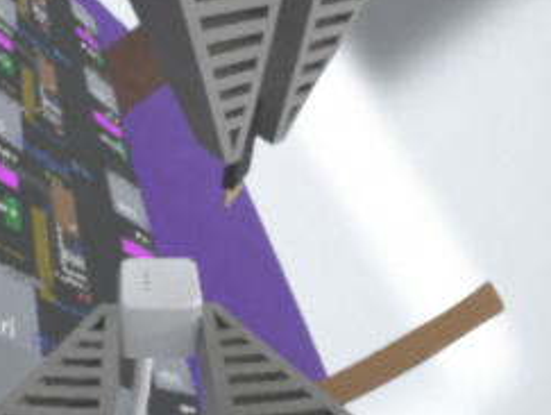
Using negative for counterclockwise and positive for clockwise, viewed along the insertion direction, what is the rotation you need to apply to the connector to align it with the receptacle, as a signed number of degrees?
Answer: -33.7°
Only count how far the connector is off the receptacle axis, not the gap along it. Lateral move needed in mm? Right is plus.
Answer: -20.8 mm
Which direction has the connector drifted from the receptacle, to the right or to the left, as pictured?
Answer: It has drifted to the right.
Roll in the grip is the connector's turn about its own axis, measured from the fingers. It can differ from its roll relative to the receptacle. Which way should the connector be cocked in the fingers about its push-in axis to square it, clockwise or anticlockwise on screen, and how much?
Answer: clockwise, 22.9°
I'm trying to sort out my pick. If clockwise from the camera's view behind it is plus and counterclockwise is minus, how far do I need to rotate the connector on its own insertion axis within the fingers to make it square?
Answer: 22.9°
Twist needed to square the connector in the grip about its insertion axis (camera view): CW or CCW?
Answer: CW
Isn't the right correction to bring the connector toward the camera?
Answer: Yes
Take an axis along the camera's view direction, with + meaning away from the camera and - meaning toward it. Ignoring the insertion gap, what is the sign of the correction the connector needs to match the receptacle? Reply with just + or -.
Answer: -
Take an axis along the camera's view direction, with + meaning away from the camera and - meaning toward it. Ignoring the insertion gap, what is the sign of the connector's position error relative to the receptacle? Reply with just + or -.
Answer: +
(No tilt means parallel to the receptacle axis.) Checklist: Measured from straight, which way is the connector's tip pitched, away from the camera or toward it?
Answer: The tip is pitched 10.2° away from the camera.
